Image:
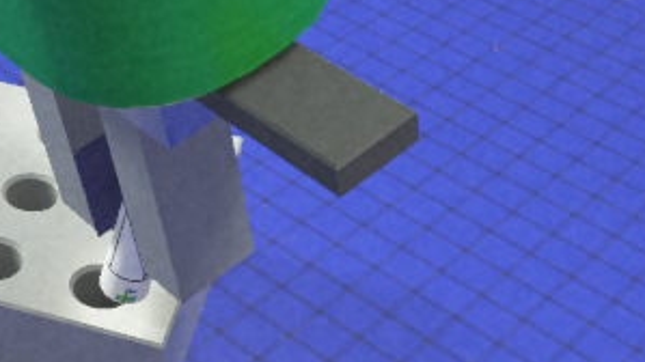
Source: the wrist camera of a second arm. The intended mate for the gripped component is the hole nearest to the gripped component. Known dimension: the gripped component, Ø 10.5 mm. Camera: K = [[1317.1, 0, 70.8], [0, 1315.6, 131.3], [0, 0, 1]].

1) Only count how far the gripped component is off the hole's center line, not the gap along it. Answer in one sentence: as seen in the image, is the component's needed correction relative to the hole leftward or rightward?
Its needed correction is leftward.
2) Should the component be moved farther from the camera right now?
Yes
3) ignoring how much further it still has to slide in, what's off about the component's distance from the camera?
it's too close
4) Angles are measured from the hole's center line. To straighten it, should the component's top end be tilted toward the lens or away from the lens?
Away from the lens, 6 degrees.
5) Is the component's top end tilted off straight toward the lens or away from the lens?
Toward the lens, 6 degrees.
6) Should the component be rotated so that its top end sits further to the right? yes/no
no
